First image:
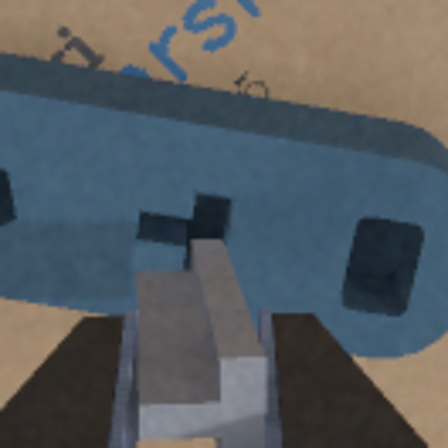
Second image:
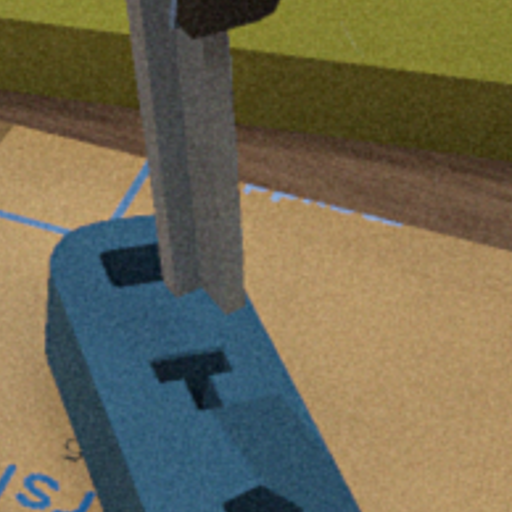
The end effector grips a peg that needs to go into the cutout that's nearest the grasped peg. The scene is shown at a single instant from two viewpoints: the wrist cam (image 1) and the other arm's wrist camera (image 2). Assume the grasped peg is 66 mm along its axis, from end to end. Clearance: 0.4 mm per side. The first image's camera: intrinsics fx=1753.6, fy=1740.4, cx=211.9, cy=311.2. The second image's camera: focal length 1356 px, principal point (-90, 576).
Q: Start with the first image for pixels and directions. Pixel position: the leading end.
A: (179, 282)
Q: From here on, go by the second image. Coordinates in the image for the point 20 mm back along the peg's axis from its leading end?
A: (205, 165)
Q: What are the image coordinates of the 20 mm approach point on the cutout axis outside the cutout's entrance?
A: (220, 267)
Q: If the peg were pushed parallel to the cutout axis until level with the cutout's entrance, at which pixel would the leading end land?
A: (199, 379)
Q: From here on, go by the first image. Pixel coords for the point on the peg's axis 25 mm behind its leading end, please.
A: (186, 323)
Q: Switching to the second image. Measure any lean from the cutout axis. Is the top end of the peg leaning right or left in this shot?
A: Left.
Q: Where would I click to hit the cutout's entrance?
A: (199, 379)
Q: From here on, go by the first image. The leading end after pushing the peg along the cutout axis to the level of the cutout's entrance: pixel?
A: (182, 234)
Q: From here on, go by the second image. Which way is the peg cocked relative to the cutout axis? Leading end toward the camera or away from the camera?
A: Away
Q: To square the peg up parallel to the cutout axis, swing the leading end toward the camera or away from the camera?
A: Toward
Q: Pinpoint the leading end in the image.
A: (216, 288)
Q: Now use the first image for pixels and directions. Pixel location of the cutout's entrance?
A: (180, 233)
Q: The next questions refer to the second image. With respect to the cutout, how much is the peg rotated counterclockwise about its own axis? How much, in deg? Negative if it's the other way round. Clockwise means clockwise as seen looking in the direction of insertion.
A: 11
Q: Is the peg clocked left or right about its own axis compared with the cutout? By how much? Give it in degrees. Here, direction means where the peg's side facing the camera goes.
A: 11° right
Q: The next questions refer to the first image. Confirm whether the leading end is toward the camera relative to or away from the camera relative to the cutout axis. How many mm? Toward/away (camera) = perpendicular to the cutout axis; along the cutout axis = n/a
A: 0.1 mm away
